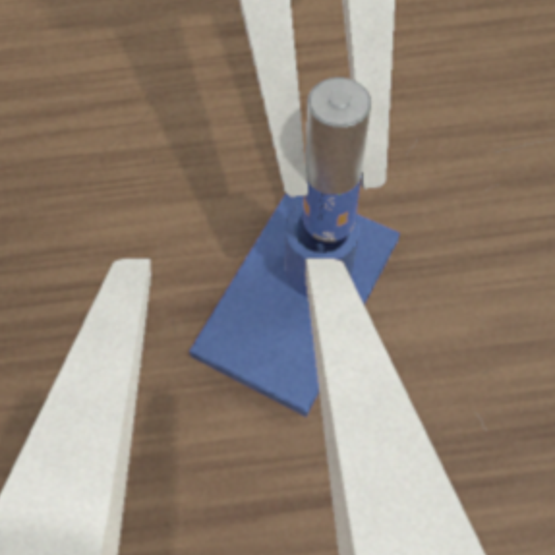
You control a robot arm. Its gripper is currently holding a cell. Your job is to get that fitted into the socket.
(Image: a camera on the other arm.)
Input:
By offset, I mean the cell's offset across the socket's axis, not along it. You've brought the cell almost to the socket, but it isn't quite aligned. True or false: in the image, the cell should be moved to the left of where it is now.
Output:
True
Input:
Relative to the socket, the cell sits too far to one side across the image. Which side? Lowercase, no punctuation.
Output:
right
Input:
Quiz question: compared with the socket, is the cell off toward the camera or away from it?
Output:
Toward it
